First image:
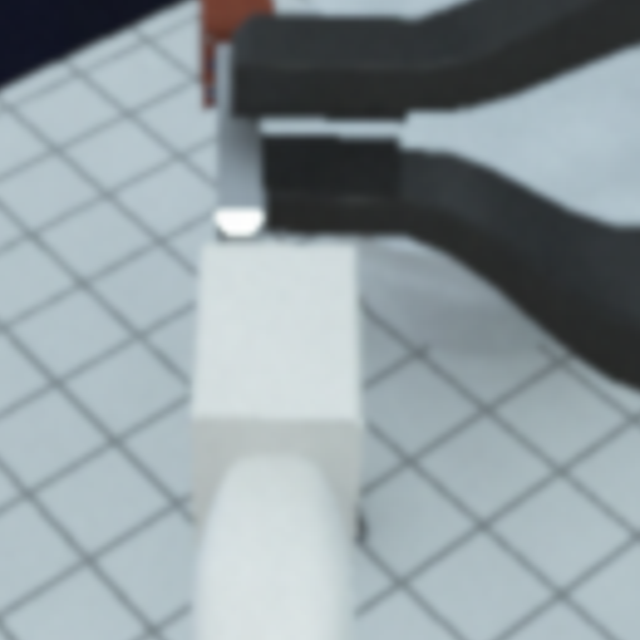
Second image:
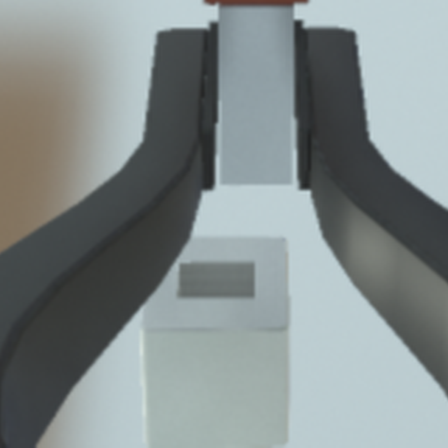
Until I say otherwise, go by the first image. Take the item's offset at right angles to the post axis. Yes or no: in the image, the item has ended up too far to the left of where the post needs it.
No
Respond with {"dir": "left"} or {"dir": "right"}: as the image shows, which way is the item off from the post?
{"dir": "right"}
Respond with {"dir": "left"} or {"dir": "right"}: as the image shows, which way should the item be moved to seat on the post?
{"dir": "left"}
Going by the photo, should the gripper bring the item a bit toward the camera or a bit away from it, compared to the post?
A bit away from the camera, 4.8 mm.
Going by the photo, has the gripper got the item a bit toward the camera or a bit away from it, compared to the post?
A bit toward the camera, 4.8 mm.
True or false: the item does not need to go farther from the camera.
False
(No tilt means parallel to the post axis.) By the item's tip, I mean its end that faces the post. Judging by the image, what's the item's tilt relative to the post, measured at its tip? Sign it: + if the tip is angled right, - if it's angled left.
2°
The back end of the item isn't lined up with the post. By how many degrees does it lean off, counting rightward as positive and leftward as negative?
-2°
